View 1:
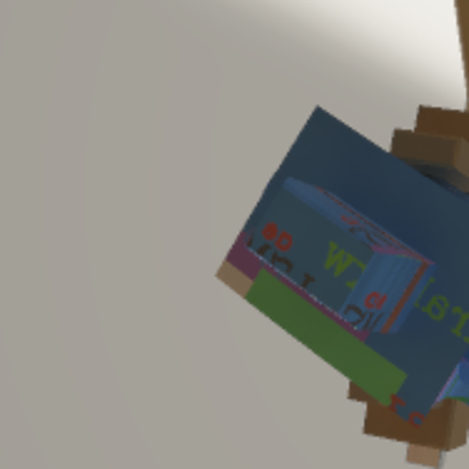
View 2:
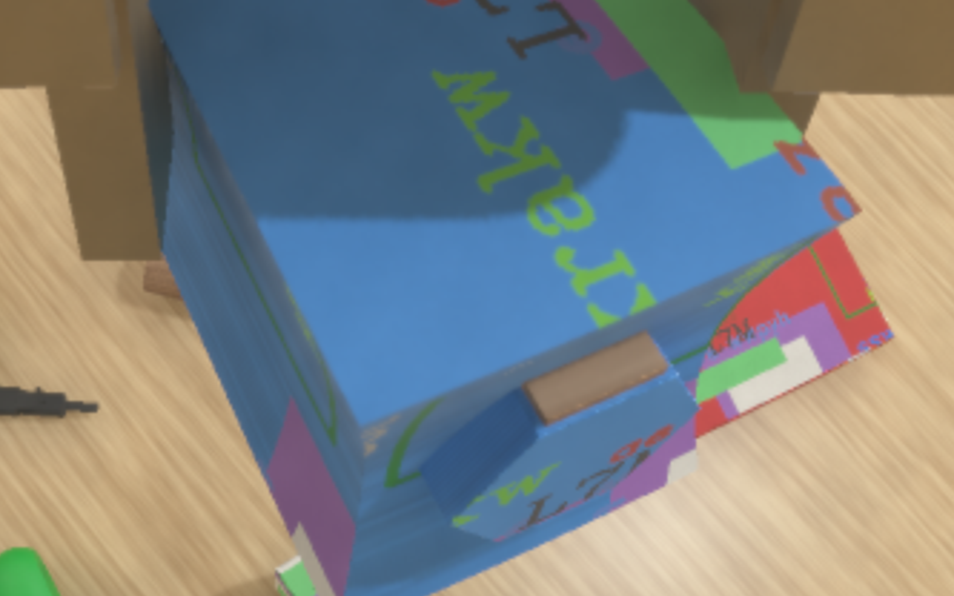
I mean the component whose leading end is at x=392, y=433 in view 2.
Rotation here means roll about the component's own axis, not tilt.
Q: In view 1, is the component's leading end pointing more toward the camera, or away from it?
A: toward
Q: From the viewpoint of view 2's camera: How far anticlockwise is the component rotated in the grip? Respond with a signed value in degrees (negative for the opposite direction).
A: 23
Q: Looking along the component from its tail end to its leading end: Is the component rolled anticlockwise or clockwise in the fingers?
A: anticlockwise
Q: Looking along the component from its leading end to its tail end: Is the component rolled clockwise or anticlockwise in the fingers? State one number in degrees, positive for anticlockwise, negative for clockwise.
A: -23
